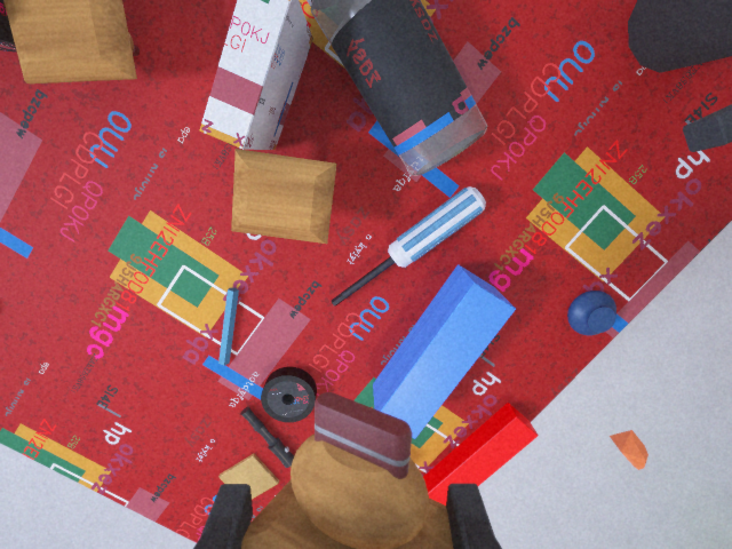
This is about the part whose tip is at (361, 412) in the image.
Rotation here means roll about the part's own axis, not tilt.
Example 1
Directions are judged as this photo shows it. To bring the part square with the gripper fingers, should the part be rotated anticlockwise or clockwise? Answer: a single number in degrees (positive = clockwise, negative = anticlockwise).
-30
